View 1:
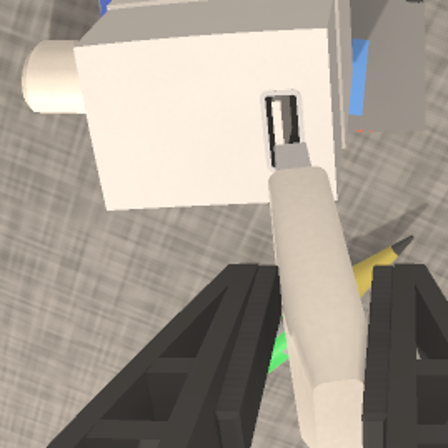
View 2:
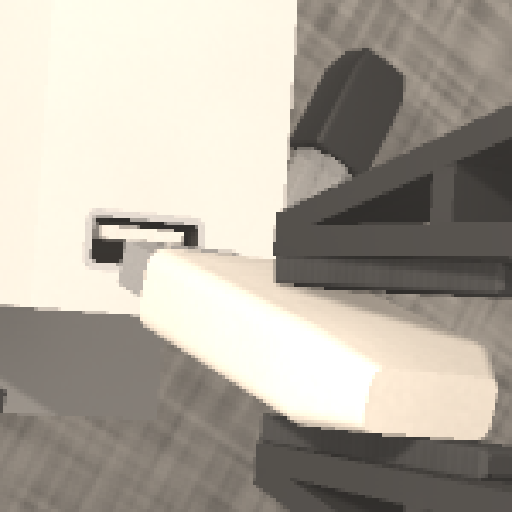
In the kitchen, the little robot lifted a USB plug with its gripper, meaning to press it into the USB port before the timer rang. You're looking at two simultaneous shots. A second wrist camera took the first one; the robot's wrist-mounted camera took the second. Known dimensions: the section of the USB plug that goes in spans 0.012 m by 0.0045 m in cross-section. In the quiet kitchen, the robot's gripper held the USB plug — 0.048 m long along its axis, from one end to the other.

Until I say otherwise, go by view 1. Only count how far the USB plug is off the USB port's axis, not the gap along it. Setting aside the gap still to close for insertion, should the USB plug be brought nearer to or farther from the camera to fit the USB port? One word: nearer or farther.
nearer

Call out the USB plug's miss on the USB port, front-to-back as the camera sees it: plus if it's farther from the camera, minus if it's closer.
+1.4 mm

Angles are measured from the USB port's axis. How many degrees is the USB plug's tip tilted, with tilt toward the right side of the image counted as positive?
-10°

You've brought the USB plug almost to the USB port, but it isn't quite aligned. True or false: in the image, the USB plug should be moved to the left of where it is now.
True

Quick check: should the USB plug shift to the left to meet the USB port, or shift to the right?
It should shift to the left.

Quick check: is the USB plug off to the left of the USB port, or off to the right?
It's off to the right.
